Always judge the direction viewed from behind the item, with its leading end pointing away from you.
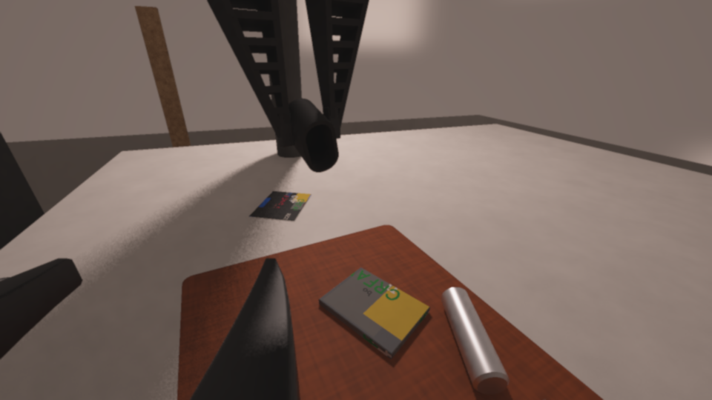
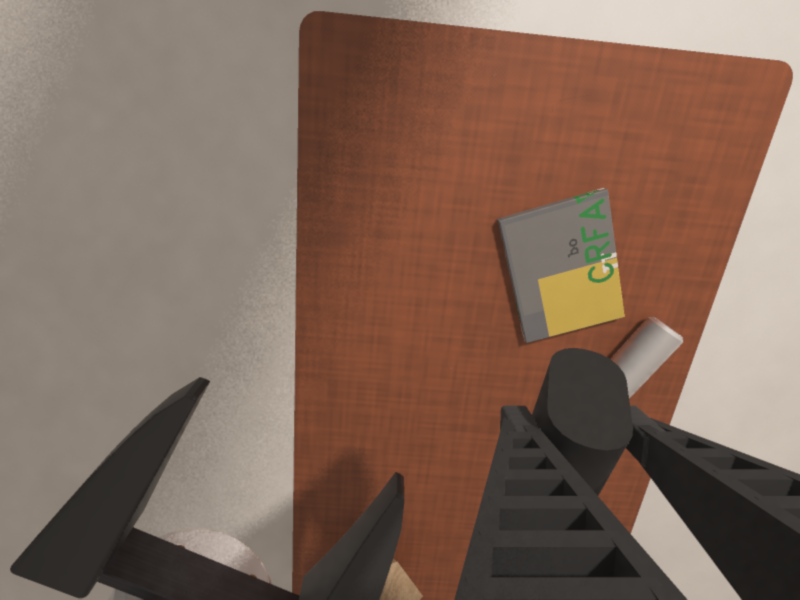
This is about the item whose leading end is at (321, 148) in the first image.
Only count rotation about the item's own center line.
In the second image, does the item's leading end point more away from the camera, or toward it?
away
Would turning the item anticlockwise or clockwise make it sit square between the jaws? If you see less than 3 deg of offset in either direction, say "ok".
anticlockwise
